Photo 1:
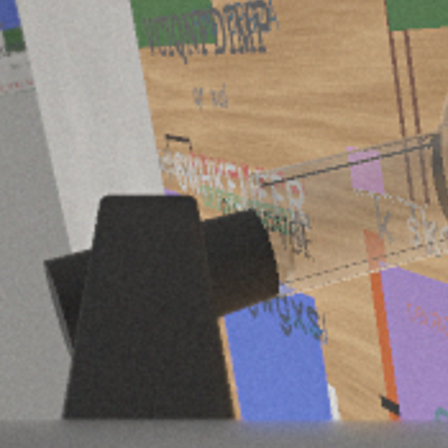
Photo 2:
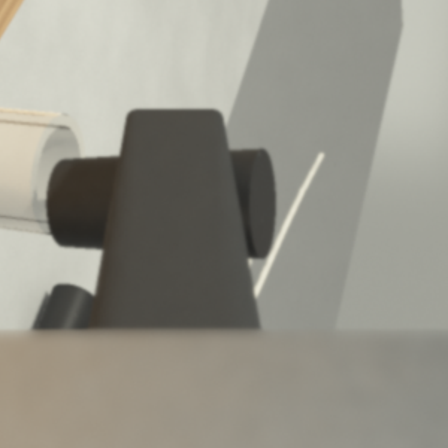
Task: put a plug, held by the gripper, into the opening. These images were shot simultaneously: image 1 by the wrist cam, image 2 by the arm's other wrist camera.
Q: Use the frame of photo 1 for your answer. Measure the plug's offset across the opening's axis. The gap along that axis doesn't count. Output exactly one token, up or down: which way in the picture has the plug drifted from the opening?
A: down
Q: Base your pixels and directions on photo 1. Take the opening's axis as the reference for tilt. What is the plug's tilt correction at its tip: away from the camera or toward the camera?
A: The tip needs 6° away from the camera.
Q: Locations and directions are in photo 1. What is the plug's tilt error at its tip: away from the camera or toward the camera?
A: The tip is off by 6° toward the camera.
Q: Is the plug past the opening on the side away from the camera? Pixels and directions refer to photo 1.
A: No
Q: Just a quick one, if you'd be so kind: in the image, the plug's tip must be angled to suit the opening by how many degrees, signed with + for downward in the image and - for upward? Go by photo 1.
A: +2°
